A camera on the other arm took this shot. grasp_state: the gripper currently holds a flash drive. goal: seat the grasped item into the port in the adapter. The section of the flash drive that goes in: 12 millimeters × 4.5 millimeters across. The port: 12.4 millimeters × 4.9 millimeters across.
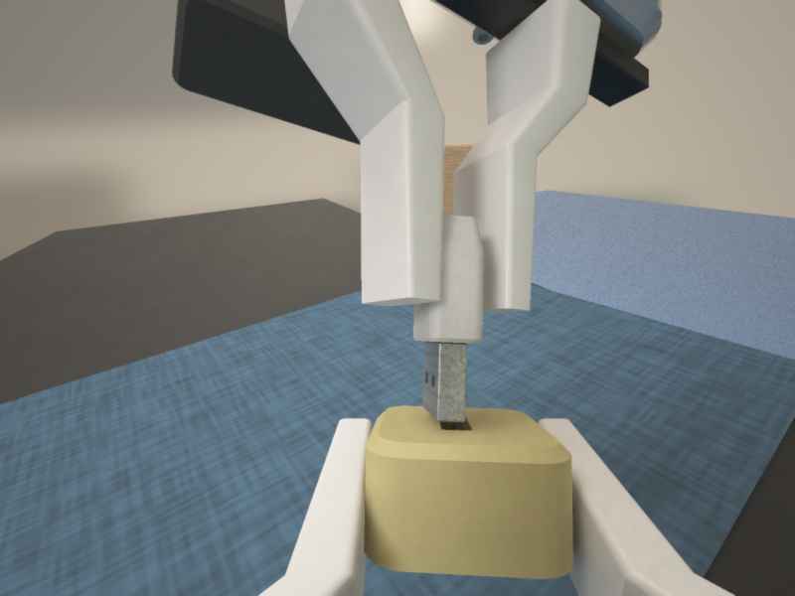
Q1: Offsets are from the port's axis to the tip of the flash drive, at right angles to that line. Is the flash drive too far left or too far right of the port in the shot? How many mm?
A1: Left, 1.9 mm

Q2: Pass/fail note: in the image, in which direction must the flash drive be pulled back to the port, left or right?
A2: Right

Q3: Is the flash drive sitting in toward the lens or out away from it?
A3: in

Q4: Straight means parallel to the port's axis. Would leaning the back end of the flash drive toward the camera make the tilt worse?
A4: No

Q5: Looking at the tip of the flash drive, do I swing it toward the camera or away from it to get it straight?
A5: Away

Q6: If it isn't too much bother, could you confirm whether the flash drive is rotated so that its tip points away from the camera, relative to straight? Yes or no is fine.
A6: No
